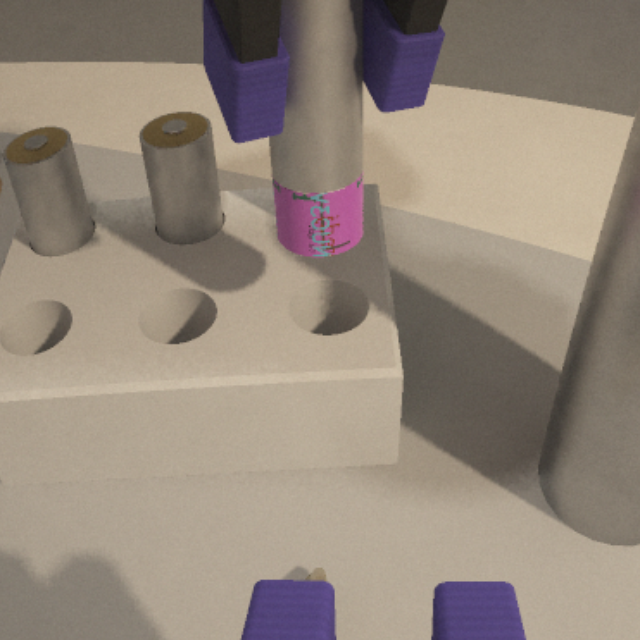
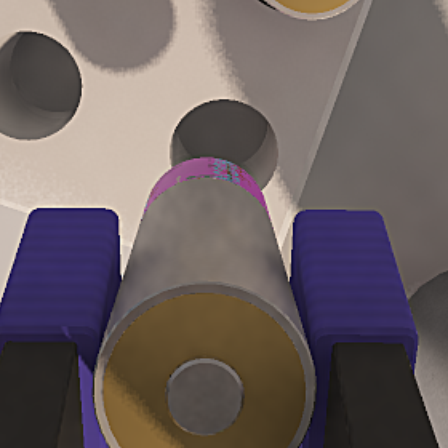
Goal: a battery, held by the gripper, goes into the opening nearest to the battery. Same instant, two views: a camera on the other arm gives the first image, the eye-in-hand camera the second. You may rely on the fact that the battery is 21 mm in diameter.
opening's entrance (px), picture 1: (328, 306)
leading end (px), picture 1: (320, 232)
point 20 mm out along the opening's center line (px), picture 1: (327, 251)
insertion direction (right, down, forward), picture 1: [-0.04, 0.58, 0.82]
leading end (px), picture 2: (206, 218)
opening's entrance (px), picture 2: (223, 153)
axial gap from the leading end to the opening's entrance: 30.9 mm
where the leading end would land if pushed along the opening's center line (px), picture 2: (207, 176)
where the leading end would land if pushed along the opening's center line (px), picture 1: (323, 321)
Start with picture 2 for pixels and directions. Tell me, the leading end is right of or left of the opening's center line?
left
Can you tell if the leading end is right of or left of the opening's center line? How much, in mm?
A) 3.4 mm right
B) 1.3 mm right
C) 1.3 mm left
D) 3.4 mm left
D
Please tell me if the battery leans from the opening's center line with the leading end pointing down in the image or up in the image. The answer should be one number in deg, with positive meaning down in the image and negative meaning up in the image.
2.7
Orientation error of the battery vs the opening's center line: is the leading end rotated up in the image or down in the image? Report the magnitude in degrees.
down, 2.7°
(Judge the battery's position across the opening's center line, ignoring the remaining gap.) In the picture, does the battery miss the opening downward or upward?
It misses downward in the picture.
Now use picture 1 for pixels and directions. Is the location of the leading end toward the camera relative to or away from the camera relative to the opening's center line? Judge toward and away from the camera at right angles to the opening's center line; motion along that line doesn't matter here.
toward
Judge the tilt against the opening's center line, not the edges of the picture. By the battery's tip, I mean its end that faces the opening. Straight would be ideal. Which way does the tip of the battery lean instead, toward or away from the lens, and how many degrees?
Toward the lens, 2.6°
